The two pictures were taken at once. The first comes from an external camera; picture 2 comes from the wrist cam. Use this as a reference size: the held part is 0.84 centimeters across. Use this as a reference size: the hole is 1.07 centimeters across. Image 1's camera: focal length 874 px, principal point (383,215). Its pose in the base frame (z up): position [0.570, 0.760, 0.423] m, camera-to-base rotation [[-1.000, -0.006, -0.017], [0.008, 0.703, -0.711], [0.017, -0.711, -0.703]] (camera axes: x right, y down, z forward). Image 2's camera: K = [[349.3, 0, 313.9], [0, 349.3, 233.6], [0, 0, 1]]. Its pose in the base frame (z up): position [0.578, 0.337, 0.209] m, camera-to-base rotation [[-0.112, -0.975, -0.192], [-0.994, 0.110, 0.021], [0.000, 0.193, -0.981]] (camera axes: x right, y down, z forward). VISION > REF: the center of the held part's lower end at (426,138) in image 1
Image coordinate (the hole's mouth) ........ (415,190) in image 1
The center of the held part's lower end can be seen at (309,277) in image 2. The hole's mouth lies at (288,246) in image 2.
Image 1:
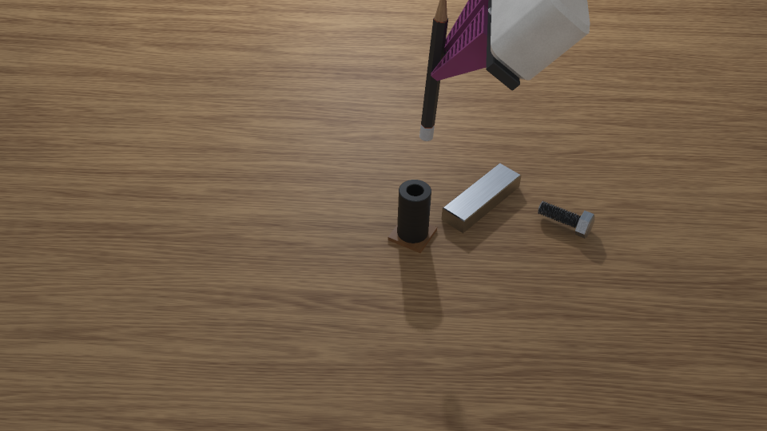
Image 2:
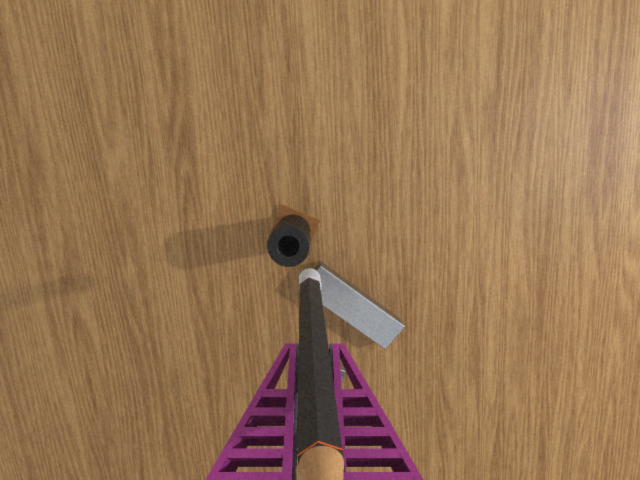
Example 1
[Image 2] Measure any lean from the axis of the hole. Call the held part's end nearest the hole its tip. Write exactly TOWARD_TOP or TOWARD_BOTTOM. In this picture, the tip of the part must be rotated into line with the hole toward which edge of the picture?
TOWARD_BOTTOM

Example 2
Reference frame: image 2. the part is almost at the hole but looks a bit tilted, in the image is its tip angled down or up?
its tip is angled up.

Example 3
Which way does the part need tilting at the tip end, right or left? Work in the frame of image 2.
Right

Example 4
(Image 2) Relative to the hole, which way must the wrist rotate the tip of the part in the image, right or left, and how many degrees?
Right, 2 degrees

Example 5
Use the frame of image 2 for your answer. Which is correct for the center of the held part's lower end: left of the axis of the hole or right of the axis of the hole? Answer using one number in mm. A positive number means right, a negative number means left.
+10.8

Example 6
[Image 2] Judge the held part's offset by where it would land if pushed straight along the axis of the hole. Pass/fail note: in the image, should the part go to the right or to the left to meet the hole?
To the left

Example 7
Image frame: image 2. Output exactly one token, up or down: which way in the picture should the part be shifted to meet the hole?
up

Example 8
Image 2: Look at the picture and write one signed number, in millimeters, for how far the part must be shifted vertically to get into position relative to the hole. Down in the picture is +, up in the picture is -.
-4.5 mm

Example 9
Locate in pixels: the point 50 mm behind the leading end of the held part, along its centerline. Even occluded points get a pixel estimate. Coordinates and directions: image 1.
(434,69)

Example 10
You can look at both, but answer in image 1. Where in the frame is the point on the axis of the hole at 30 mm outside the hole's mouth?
(417,154)

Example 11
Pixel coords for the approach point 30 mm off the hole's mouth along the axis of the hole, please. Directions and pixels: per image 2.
(282,263)

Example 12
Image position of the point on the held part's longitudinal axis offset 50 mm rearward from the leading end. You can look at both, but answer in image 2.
(314,348)

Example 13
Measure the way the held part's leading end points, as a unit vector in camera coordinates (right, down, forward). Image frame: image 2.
[-0.04, -0.24, 0.97]

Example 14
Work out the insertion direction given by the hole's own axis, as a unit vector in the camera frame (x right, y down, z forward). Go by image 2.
[0.00, -0.19, 0.98]

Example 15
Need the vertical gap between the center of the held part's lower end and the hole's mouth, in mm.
34.4 mm

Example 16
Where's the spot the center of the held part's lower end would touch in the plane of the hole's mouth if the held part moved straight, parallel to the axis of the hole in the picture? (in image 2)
(310,255)

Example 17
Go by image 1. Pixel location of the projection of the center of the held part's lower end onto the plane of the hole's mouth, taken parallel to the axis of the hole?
(423,179)

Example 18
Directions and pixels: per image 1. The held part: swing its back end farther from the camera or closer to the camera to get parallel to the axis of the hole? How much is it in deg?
closer, 2 degrees

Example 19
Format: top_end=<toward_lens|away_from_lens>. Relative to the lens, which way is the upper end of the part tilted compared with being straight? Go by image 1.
top_end=away_from_lens
